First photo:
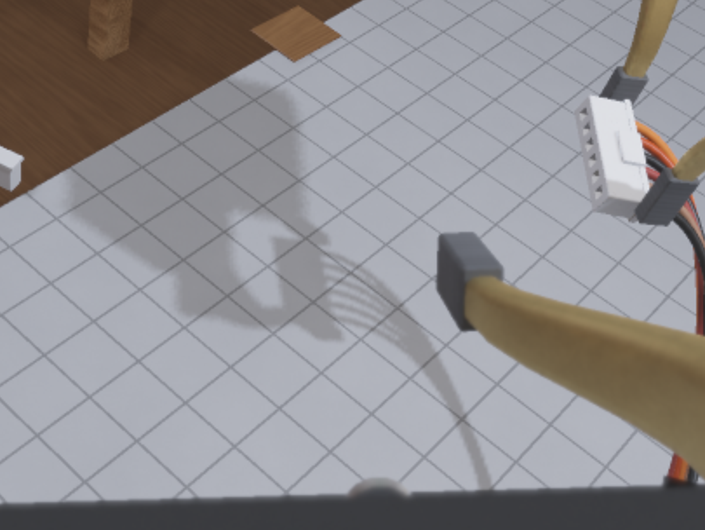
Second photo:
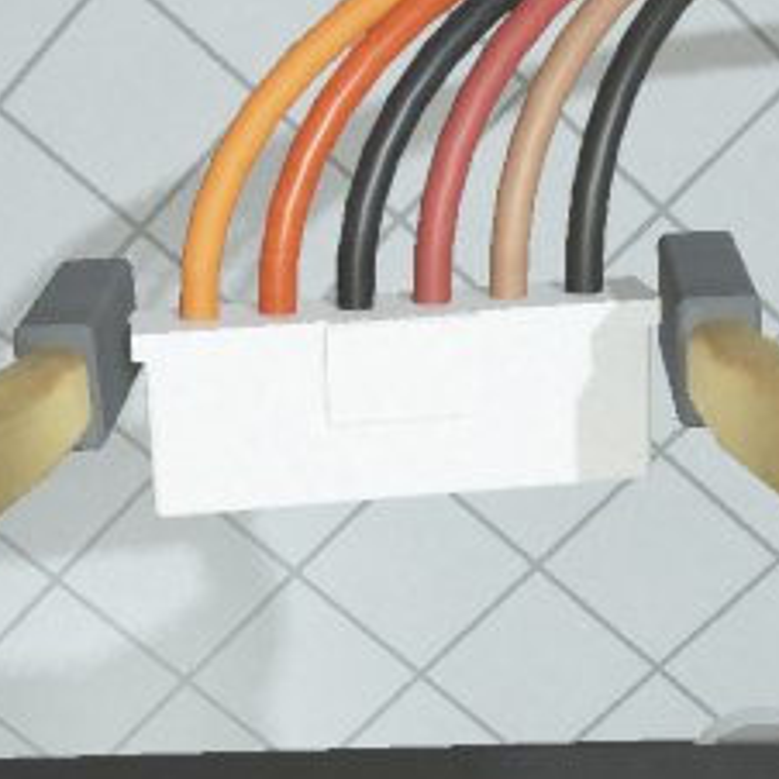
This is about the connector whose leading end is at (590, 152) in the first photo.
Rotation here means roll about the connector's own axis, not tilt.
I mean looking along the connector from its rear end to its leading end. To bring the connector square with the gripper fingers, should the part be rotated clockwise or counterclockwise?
clockwise
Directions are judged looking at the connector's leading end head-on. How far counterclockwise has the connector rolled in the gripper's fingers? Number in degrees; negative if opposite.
-11
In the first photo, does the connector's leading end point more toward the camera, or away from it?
toward
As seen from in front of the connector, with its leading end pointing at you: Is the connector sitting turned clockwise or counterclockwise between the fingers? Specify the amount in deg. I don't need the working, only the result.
clockwise, 11°
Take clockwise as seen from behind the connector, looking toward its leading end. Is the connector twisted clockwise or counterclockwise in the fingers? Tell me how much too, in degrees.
counterclockwise, 11°
